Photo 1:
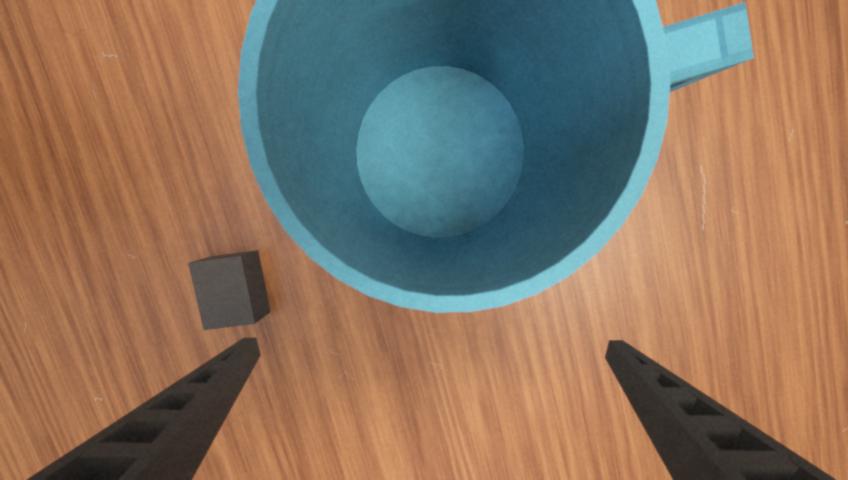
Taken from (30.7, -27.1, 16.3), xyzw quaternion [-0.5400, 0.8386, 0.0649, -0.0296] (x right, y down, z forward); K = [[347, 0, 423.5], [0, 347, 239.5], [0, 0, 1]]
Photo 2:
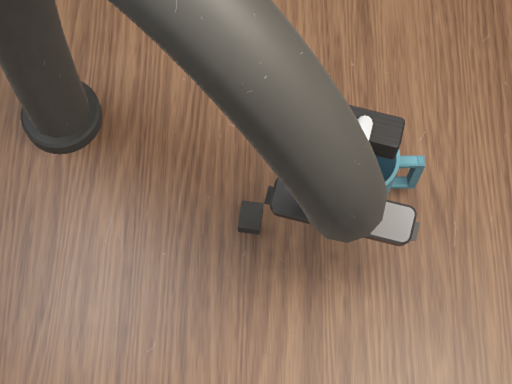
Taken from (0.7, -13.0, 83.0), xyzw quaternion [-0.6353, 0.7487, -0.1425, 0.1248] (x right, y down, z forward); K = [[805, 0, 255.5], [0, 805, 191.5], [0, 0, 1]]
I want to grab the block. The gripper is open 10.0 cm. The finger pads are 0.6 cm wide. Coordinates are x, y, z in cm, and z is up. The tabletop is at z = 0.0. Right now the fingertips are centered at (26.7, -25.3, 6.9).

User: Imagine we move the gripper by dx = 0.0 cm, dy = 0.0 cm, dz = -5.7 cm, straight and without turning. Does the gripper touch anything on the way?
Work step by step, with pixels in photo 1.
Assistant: Path of the gripper's tip: (431, 347) to (431, 290)
Height above the table: 6.9 cm to 1.2 cm
Nothing is in the way.
Answer: No
